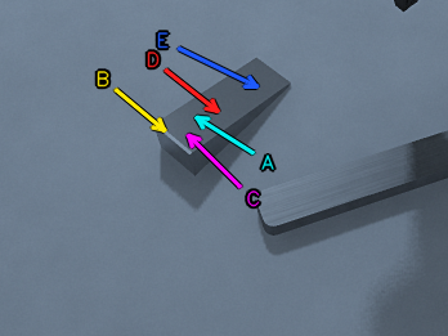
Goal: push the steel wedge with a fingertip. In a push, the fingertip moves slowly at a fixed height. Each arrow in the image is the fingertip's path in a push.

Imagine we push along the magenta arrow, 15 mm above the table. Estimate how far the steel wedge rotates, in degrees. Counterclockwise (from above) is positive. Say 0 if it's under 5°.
-21
